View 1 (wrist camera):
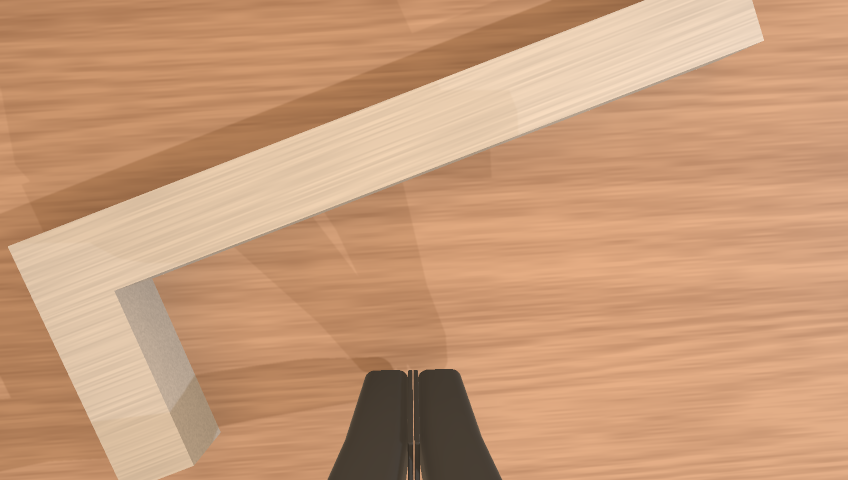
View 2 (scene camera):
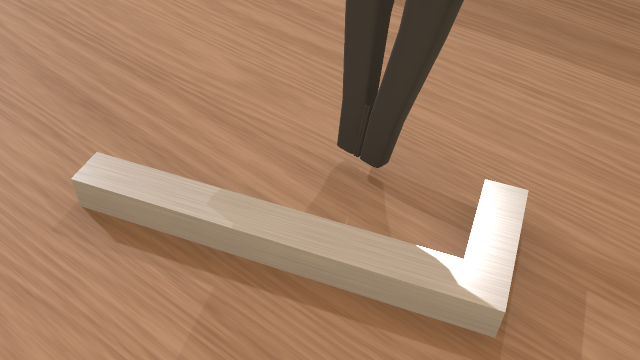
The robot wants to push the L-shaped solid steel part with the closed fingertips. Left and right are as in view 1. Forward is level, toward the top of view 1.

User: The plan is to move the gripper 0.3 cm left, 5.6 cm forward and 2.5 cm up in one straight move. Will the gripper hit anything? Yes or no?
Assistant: No

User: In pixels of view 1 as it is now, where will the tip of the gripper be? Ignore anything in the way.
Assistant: (392, 121)

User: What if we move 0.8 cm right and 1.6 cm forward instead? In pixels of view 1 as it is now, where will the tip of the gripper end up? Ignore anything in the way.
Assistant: (449, 319)

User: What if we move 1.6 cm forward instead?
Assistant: (413, 317)

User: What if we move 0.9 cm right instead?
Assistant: (453, 387)

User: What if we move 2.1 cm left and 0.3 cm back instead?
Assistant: (321, 401)

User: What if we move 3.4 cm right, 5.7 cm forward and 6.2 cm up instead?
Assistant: (793, 44)

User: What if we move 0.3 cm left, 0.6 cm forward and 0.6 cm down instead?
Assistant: (401, 352)
